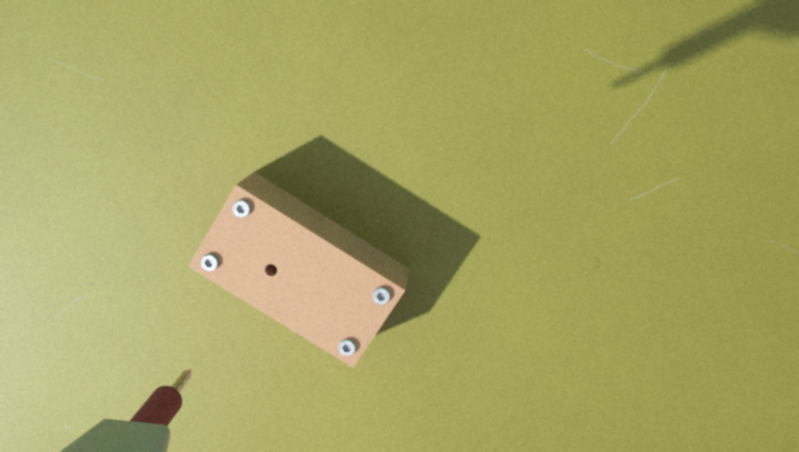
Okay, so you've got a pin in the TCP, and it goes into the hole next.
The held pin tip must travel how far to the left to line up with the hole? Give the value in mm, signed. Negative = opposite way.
-0.9

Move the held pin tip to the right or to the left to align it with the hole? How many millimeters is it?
right, 0.9 mm

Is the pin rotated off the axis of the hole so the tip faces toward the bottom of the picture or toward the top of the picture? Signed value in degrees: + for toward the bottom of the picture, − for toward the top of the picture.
0.1

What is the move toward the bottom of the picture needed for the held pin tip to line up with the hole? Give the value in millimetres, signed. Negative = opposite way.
-0.2
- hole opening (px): (270, 270)
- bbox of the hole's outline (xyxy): [264, 264, 277, 276]
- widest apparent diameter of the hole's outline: 13 px
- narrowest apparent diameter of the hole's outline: 12 px
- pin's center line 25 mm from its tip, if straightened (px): (152, 417)
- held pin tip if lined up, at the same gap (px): (194, 368)
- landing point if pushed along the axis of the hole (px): (268, 270)
